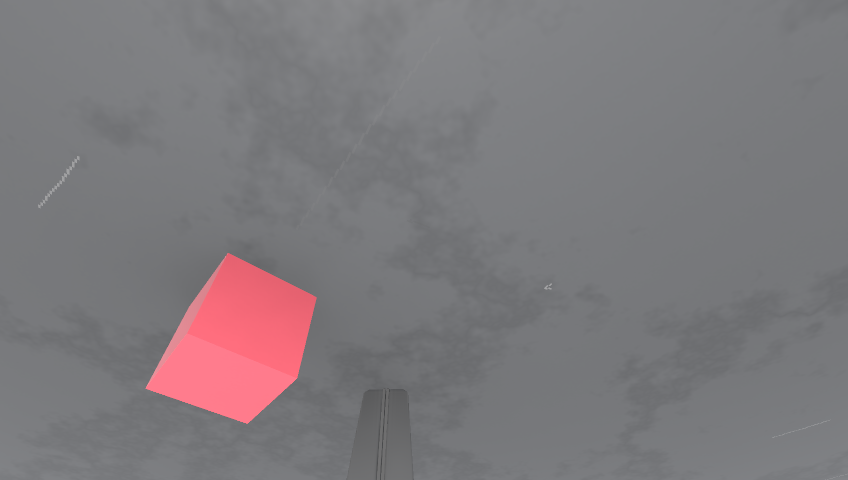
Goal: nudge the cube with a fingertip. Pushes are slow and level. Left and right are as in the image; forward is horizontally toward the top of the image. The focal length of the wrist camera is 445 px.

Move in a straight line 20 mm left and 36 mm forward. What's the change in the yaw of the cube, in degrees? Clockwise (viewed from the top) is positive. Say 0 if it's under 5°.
-34

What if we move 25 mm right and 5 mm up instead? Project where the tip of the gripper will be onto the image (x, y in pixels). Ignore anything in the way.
(475, 407)

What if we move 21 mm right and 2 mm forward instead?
(459, 389)

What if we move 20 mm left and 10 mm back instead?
(322, 413)

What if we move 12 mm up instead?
(384, 435)
